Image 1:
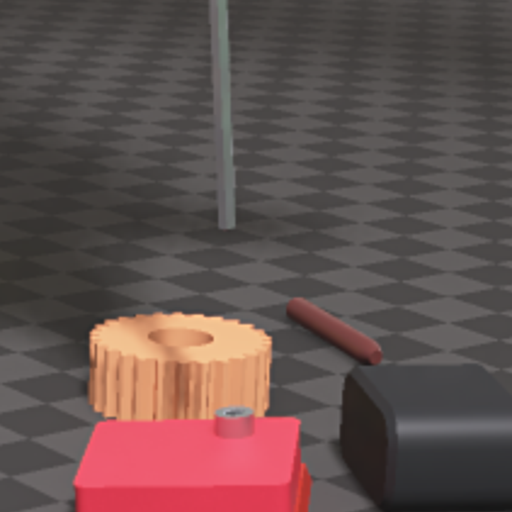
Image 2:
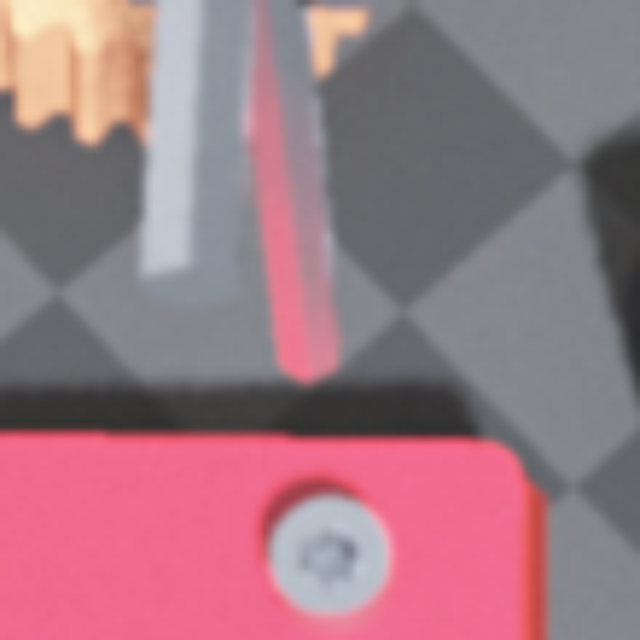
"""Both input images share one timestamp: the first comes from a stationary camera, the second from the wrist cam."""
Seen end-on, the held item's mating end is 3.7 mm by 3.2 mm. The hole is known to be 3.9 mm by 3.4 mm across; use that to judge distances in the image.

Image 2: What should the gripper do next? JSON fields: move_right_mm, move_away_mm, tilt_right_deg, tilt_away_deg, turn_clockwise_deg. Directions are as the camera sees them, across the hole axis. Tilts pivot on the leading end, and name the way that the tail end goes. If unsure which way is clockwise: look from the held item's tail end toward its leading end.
{"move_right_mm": -0.1, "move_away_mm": 0.1, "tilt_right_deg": 0, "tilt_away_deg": 0, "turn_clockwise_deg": 0}

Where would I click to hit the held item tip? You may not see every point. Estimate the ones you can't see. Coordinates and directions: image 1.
x=227, y=228

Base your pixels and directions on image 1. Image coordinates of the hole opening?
x=234, y=411

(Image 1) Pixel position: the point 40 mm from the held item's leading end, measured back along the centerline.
x=219, y=21

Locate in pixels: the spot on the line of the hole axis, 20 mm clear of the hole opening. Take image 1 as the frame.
x=230, y=314

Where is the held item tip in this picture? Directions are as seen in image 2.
x=310, y=352

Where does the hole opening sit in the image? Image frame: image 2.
x=330, y=555

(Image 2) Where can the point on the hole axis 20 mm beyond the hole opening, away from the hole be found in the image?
x=319, y=453

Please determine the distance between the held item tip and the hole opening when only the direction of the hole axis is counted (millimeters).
37.3 mm

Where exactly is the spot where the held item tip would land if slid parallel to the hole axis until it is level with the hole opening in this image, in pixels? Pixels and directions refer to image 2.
x=331, y=556

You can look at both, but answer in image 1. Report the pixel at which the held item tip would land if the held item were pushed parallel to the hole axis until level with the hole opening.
x=234, y=412
